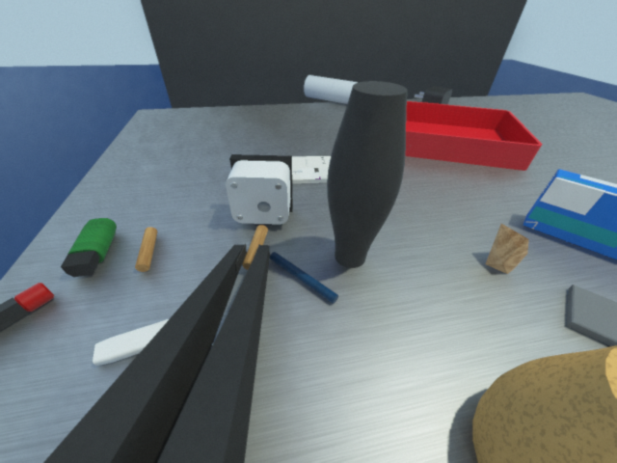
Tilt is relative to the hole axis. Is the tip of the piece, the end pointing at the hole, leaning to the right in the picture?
Yes
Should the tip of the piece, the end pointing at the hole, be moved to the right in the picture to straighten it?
No
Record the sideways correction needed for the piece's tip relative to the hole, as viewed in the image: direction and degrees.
Left, 5.3°
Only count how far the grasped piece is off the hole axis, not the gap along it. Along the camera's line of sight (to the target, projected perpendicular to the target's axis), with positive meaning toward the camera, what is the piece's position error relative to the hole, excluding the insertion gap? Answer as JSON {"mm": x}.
{"mm": -13}
